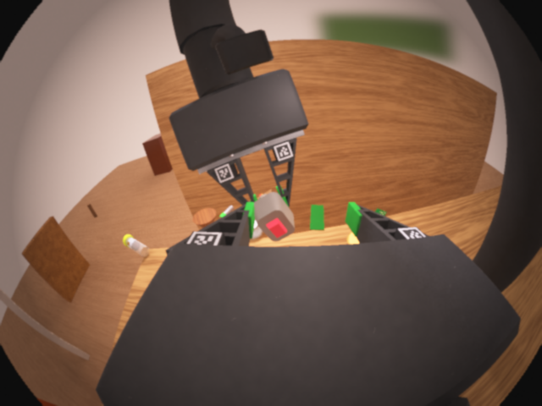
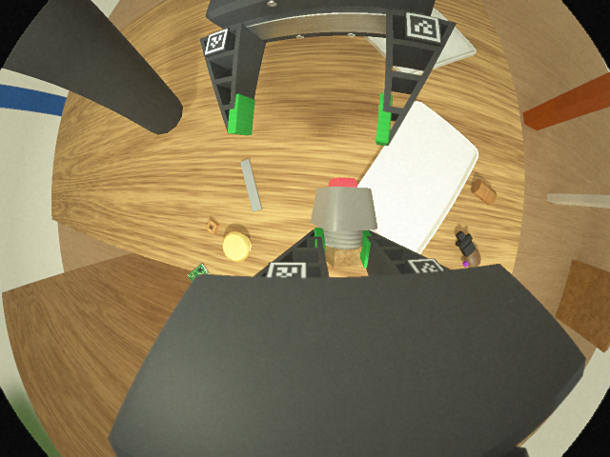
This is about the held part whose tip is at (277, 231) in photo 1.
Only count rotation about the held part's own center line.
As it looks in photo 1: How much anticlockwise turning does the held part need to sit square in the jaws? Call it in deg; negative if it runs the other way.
-14
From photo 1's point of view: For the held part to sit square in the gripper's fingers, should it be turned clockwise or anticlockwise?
Clockwise
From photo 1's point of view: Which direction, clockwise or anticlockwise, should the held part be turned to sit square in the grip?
Clockwise
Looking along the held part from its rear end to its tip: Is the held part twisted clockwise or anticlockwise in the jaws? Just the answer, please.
Clockwise
